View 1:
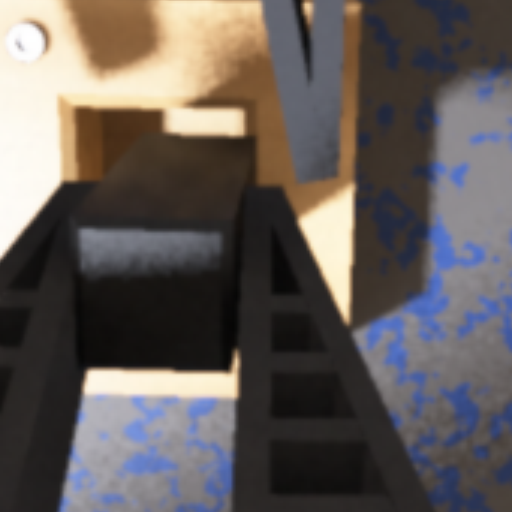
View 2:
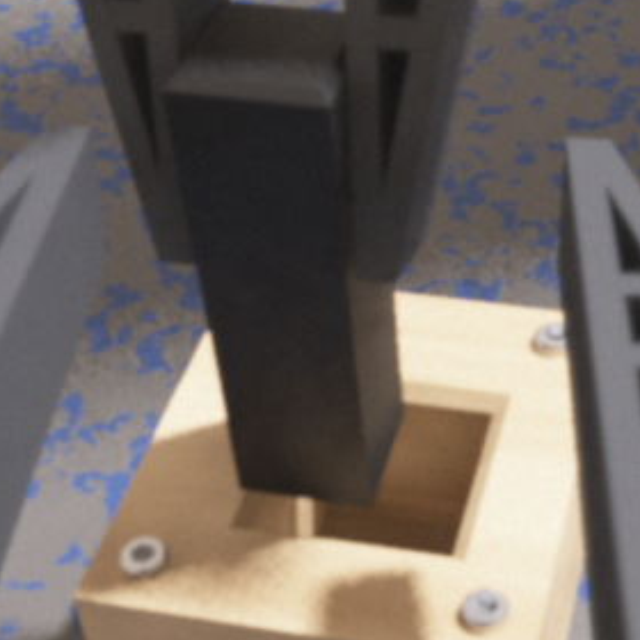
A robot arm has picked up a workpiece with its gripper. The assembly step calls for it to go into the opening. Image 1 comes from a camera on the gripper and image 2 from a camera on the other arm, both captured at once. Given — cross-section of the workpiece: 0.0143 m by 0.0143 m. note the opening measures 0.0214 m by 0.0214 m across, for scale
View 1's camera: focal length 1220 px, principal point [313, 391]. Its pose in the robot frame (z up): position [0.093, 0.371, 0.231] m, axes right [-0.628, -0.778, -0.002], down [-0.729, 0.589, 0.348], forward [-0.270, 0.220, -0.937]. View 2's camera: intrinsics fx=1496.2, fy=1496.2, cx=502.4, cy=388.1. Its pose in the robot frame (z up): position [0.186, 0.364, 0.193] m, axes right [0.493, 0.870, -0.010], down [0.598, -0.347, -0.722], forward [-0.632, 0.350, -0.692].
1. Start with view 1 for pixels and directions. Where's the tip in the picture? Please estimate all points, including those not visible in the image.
[201, 189]

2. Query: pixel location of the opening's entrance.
[158, 195]

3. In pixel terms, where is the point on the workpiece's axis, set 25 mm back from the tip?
[181, 234]

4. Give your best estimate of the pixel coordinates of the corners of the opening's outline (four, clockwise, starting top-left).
[71, 107], [243, 112], [242, 279], [77, 274]

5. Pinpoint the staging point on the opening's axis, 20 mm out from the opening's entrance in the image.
[137, 230]

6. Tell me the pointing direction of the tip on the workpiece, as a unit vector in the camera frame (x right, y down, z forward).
[0.00, -0.35, 0.94]

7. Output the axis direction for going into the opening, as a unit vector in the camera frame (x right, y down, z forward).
[0.00, -0.35, 0.94]

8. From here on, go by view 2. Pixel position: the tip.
[324, 456]

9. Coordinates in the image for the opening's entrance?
[376, 458]

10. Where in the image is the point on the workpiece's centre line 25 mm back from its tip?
[300, 276]

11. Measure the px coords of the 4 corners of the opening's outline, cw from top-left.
[308, 378], [493, 402], [452, 547], [249, 518]

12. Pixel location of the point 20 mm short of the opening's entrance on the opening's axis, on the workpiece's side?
[362, 317]

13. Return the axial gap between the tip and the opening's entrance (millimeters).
0.1

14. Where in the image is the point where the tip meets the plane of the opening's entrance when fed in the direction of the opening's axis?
[325, 457]

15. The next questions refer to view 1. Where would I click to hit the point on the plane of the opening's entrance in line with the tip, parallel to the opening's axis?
[201, 189]

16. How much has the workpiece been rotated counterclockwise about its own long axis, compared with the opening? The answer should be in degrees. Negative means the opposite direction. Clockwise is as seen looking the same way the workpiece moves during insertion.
0

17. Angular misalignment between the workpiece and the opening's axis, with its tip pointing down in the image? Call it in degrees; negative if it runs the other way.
0

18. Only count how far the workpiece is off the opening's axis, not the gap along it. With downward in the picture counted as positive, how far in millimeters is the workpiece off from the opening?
-0.8 mm

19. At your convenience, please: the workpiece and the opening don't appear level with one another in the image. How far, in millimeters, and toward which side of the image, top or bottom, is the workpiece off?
Toward the top, 0.8 mm
